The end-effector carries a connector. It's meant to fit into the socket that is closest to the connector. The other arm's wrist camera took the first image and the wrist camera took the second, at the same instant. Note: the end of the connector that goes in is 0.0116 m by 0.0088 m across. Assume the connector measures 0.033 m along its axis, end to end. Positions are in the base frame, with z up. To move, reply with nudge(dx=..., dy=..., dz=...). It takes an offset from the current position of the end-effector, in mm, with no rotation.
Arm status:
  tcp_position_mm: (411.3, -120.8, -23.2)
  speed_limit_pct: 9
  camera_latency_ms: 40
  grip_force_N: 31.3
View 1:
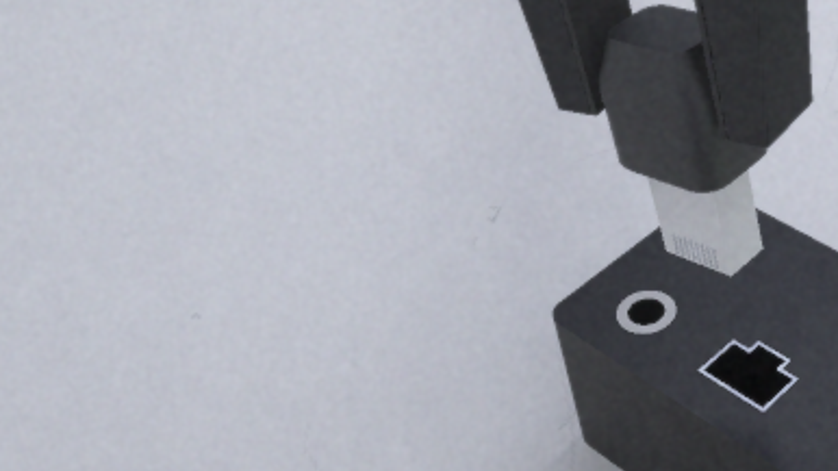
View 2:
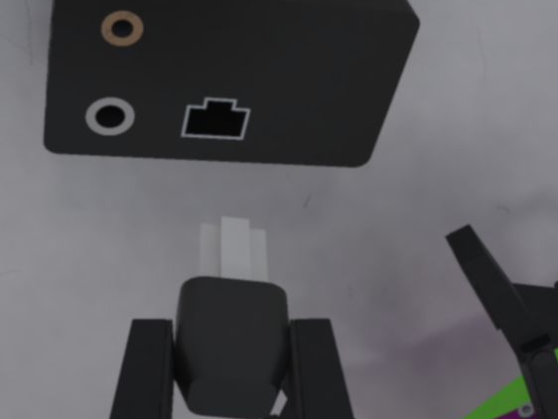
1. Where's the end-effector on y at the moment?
-120.8
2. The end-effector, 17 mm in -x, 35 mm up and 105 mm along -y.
nudge(dx=-17.0, dy=-105.0, dz=35.0)
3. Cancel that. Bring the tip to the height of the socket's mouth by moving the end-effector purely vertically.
nudge(dx=0.0, dy=0.0, dz=-28.6)
